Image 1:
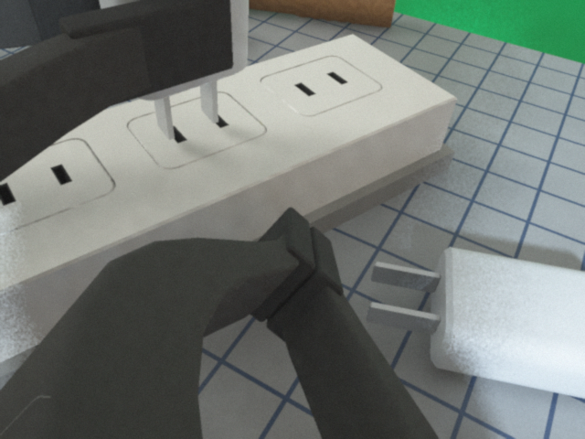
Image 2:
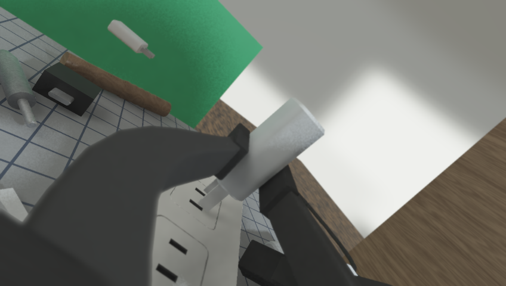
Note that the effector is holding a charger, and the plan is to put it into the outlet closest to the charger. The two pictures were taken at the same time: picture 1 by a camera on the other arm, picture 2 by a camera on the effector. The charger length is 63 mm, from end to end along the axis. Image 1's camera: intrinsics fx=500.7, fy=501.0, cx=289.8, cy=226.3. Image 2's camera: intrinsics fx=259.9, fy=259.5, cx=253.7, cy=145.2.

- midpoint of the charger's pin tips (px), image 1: (188, 124)
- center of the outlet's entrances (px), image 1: (197, 126)
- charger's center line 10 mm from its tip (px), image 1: (185, 93)
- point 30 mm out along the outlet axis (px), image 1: (185, 16)
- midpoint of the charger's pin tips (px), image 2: (205, 200)
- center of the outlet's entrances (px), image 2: (198, 198)
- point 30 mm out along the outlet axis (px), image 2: (238, 155)
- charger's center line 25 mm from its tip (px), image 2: (243, 167)
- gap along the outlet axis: 3 mm
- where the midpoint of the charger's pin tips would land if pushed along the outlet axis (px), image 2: (200, 204)
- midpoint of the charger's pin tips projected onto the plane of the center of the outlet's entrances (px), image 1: (189, 135)
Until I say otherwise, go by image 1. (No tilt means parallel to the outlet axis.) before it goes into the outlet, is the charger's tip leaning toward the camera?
no
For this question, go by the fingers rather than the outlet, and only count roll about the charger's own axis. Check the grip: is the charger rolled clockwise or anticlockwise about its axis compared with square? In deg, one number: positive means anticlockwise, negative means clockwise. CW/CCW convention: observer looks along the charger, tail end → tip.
0
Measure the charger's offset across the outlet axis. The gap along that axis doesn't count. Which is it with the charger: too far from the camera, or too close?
Too close to the camera, 3 mm.
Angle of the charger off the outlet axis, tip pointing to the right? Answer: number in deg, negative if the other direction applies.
-1
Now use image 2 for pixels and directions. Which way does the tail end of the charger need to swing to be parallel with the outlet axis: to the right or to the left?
left
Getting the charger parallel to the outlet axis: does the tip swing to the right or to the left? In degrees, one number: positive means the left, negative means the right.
-6
